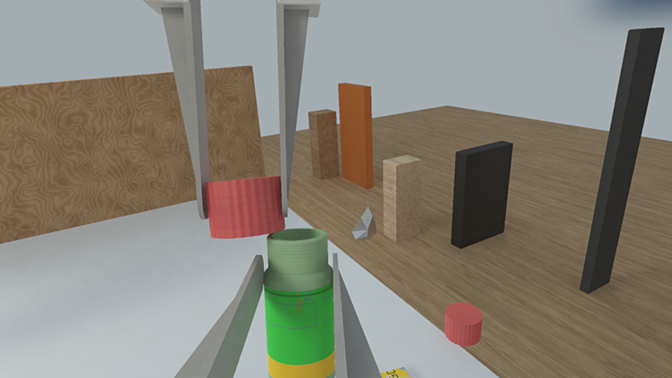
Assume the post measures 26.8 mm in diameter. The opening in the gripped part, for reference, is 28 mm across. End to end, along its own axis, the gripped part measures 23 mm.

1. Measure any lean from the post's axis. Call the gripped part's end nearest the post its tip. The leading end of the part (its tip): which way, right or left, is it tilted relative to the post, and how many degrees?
Right, 3°
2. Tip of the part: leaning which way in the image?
Right
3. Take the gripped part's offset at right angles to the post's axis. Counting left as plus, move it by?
-21 mm
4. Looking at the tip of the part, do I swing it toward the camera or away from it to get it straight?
Away
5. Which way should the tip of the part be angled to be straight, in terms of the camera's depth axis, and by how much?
Away from the camera, 5°
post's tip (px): (297, 234)
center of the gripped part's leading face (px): (248, 231)
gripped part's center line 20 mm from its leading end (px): (244, 186)
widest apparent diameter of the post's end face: 58 px
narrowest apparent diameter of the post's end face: 13 px
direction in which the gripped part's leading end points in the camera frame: [0.09, 0.99, 0.05]
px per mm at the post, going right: 2.3
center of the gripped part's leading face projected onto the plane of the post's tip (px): (248, 235)
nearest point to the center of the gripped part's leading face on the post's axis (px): (297, 230)
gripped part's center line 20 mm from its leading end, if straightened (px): (246, 186)
